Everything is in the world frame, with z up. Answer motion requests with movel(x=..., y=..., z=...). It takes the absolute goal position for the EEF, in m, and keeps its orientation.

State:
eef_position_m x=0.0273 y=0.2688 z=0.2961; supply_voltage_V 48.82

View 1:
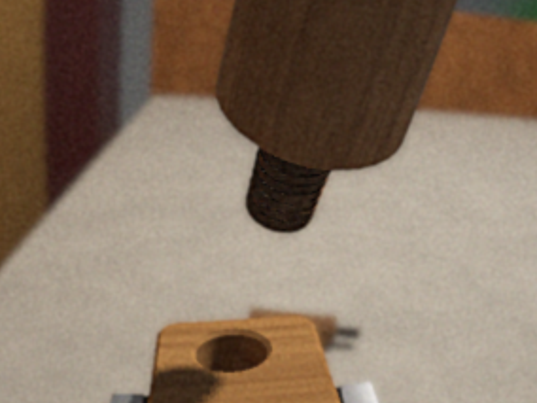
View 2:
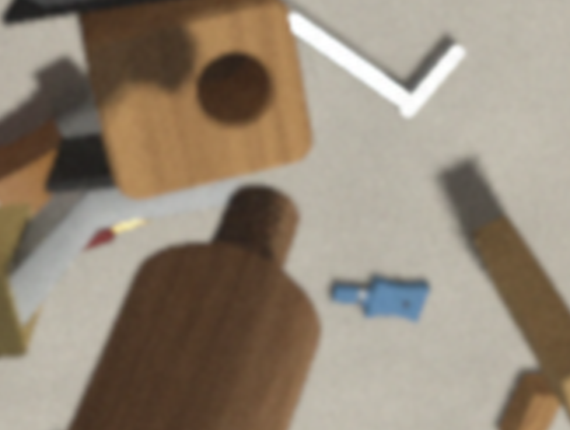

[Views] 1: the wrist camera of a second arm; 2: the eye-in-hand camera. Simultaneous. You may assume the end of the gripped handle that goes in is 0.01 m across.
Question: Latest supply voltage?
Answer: 48.82 V
